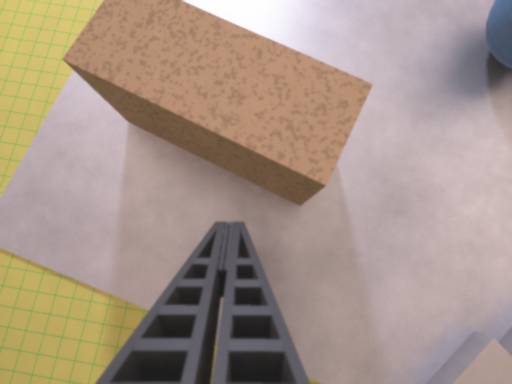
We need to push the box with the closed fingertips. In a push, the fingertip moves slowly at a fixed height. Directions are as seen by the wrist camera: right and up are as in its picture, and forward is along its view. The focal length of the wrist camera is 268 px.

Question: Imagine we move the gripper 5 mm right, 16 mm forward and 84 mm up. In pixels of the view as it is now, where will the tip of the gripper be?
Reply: (244, 53)

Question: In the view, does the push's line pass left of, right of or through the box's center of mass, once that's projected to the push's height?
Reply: Right of it

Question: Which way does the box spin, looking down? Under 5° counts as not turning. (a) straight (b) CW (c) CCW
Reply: c
